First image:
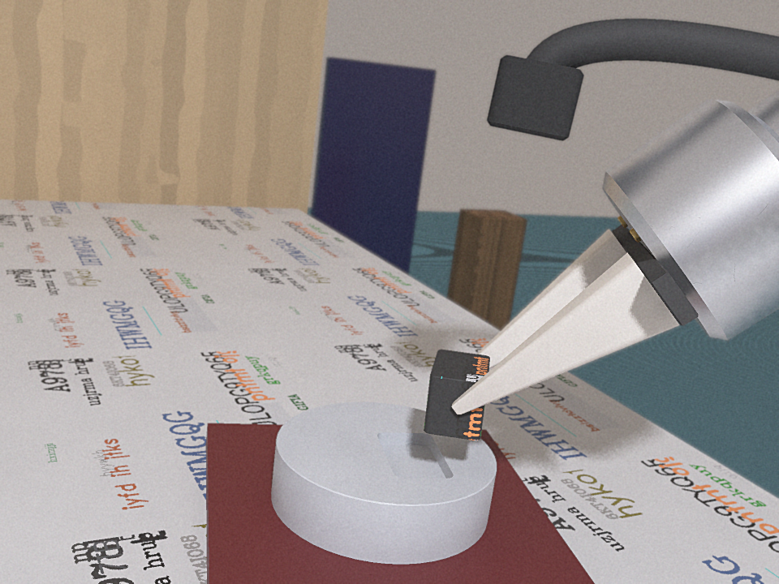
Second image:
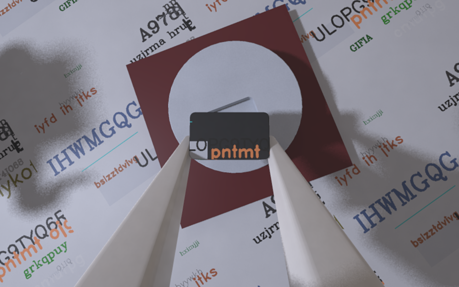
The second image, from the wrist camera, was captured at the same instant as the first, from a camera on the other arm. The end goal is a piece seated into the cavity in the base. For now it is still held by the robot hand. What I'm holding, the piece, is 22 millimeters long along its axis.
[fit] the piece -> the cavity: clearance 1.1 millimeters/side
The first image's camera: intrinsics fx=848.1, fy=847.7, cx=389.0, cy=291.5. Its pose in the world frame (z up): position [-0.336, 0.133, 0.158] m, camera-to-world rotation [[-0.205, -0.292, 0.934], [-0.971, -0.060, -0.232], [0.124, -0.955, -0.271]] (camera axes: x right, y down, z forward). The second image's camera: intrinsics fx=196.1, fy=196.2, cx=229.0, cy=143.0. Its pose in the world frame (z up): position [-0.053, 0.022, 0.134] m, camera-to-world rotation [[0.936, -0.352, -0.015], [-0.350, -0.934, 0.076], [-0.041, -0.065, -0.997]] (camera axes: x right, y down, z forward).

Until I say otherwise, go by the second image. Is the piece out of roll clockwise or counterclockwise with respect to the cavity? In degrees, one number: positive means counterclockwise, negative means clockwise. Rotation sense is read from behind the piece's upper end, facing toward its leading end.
-20
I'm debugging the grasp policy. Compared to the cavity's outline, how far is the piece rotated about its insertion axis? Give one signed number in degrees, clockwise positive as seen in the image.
20°
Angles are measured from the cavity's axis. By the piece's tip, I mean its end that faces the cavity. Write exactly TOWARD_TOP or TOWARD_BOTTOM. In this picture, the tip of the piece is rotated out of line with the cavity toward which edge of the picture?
TOWARD_BOTTOM
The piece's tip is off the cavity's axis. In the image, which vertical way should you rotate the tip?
Up
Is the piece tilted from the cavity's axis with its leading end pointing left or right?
Left
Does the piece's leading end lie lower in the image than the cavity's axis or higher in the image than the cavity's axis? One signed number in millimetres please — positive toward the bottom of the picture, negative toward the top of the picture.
13.5
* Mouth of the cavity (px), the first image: [413, 454]
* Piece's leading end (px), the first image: [454, 420]
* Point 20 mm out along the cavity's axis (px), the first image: [420, 407]
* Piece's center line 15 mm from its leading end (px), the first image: [459, 382]
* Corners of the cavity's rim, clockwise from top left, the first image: [375, 432], [430, 433], [455, 478], [395, 477]
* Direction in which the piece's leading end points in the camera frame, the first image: [-0.10, 0.97, 0.23]
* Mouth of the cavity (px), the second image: [231, 122]
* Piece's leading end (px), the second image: [229, 140]
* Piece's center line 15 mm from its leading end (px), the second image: [229, 137]
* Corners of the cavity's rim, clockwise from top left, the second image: [197, 115], [252, 95], [265, 128], [210, 149]
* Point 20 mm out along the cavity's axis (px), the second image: [229, 115]
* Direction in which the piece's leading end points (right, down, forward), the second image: [0.00, 0.10, 1.00]
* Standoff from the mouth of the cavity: 17.3 mm
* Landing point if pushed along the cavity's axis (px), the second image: [230, 143]
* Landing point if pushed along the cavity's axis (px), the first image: [448, 461]
